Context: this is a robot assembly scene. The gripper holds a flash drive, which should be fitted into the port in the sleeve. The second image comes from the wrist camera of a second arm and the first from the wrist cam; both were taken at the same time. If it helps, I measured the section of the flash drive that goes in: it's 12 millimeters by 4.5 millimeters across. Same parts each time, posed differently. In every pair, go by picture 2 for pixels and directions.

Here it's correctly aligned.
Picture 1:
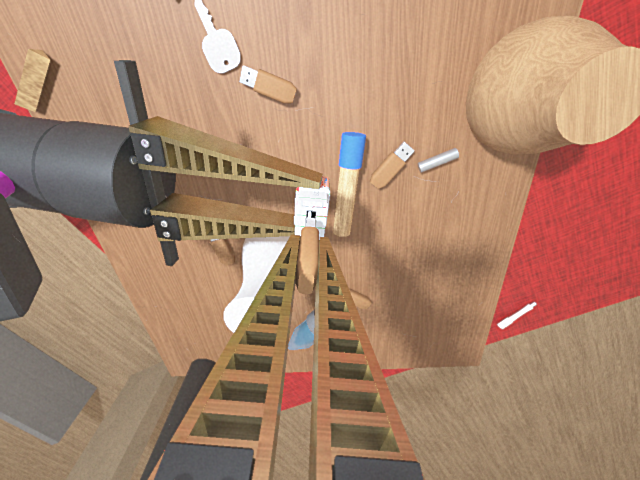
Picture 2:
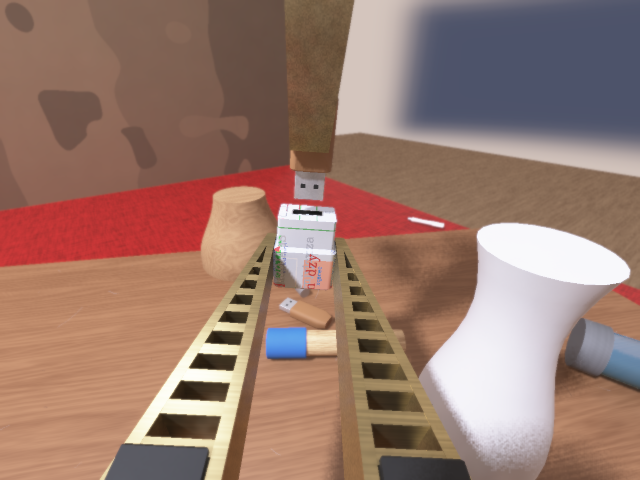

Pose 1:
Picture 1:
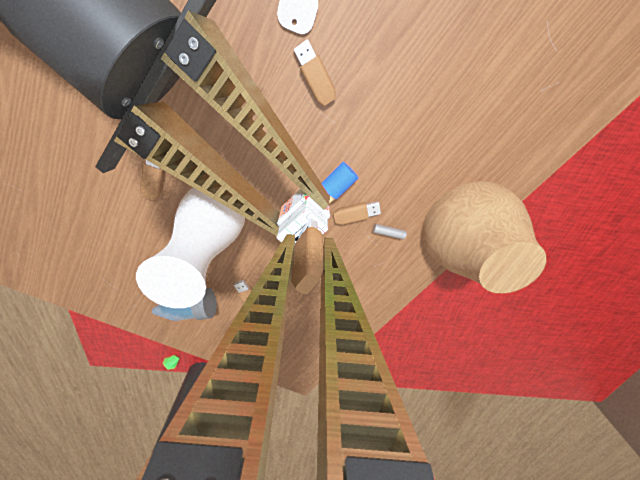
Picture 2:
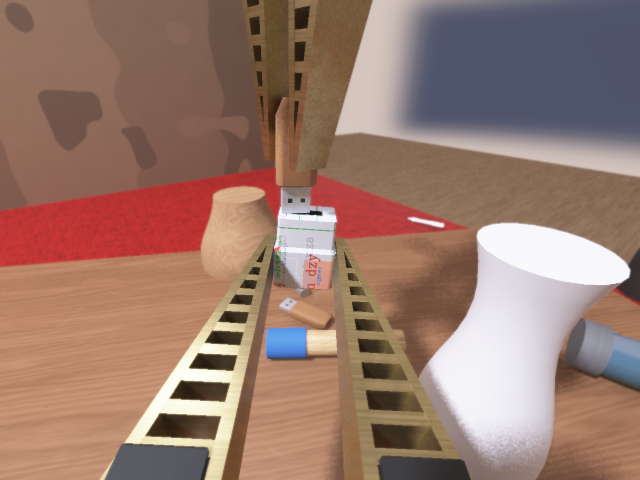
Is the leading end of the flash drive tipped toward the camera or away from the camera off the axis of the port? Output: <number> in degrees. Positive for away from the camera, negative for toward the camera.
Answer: -1
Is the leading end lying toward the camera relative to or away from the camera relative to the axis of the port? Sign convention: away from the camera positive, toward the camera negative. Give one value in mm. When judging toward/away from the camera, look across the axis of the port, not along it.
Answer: -0.3
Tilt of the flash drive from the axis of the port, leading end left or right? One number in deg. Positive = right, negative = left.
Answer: 1
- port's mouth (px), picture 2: (307, 212)
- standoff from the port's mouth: 0.3 mm

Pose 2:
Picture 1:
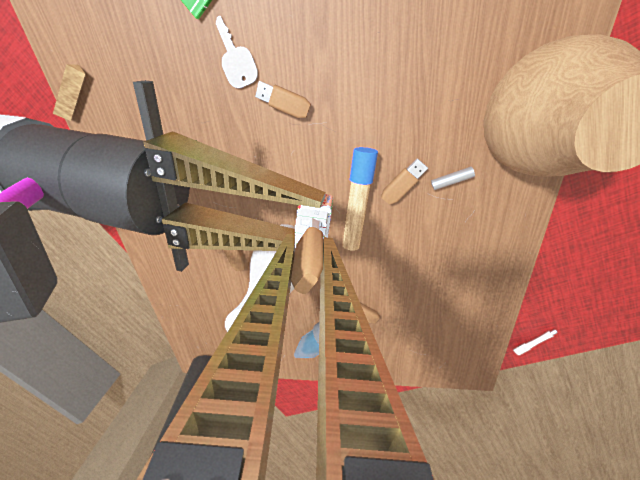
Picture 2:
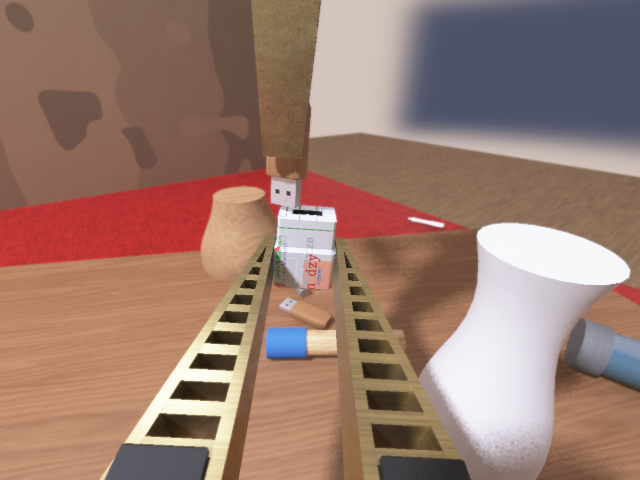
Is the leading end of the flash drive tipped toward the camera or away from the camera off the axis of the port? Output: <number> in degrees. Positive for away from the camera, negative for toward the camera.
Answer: -6
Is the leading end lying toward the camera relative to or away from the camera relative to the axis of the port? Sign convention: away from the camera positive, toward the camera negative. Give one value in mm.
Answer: 0.3
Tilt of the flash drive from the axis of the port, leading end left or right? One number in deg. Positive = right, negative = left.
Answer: 0
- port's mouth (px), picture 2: (307, 212)
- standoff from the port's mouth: 3.0 mm

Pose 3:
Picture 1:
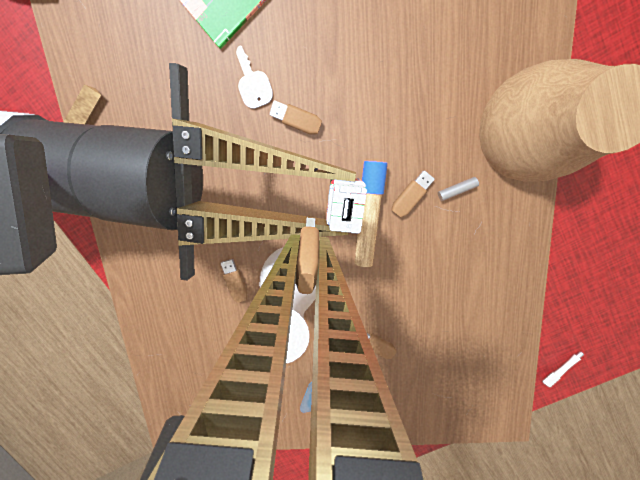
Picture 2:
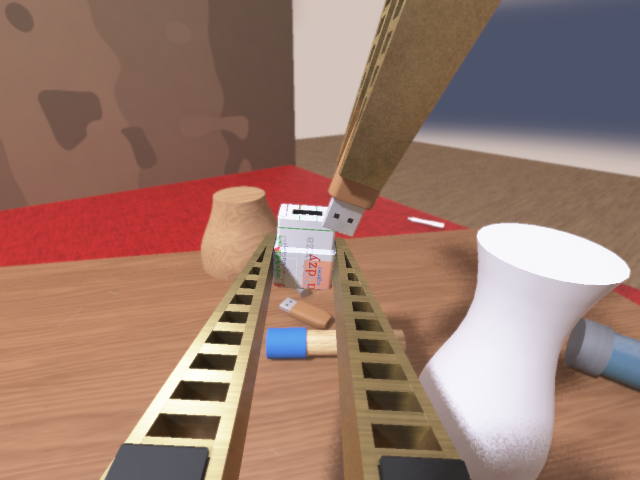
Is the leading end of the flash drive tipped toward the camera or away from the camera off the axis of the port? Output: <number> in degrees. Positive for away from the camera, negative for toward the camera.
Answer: -3
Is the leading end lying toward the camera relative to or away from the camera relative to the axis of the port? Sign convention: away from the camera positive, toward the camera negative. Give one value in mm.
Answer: -18.1
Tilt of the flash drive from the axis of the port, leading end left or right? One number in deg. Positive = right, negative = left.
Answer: -16
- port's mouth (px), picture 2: (307, 212)
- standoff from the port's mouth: 1.8 mm

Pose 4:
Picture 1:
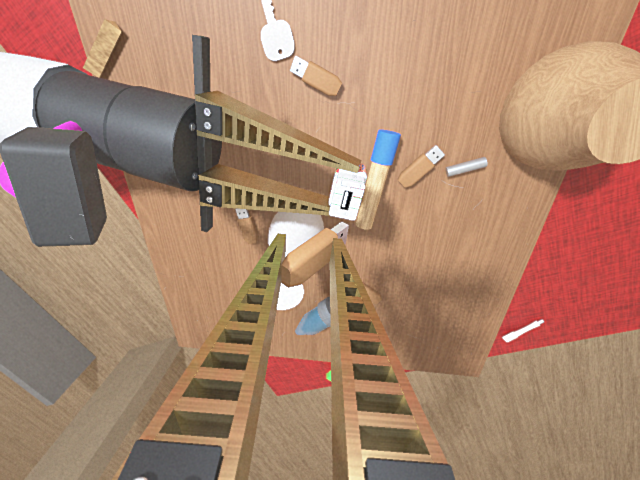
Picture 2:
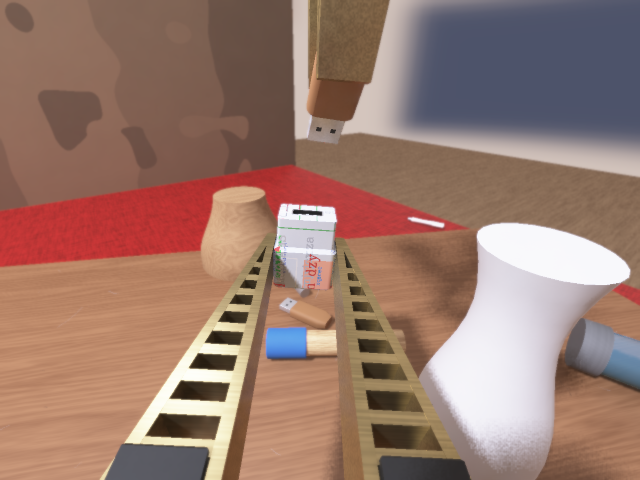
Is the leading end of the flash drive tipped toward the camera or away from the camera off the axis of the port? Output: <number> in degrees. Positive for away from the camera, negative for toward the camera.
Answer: 32
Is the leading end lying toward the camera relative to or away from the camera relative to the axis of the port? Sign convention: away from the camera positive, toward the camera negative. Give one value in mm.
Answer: 0.7
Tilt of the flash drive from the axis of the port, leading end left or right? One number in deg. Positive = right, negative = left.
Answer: -8
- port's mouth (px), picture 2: (307, 212)
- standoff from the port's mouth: 31.0 mm
